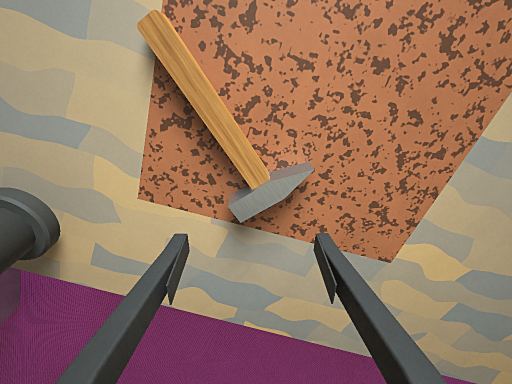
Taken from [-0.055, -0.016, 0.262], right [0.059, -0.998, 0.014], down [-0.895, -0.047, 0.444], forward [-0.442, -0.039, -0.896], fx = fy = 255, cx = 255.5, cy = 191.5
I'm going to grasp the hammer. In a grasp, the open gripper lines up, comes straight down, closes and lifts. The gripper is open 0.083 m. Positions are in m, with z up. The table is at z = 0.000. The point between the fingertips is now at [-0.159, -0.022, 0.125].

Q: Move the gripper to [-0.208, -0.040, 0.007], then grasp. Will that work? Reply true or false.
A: false

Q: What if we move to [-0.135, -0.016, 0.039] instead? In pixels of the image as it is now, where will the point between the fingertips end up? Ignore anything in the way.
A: [247, 162]

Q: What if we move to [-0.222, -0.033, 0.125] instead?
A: [262, 307]

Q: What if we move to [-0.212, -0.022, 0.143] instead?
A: [247, 318]

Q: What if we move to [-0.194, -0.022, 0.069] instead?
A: [249, 234]

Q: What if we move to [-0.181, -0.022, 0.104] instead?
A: [250, 247]

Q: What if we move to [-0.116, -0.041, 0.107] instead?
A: [284, 172]

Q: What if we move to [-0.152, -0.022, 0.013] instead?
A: [252, 169]

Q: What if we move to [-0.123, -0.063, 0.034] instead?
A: [298, 150]
